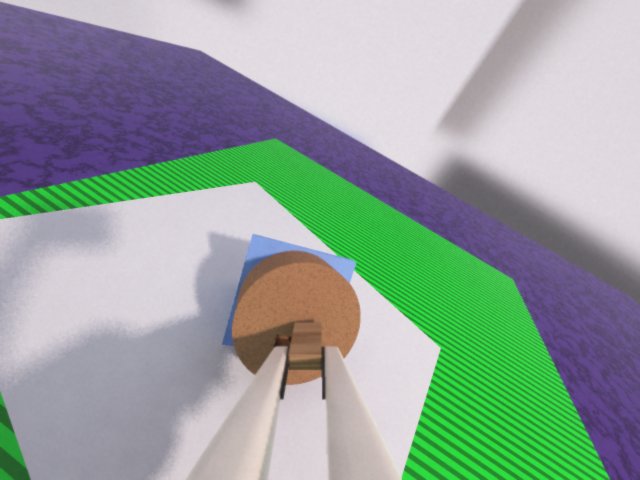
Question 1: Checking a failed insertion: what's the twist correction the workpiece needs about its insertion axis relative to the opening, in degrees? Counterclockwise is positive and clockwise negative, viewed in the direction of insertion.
-18°

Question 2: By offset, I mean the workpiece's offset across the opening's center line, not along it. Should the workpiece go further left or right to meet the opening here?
left

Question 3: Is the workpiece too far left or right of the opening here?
right

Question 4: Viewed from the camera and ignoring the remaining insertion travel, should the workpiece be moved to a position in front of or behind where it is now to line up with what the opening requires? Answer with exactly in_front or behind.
behind

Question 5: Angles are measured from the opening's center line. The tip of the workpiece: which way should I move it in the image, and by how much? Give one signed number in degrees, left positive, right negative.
15°

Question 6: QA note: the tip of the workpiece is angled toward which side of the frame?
Right
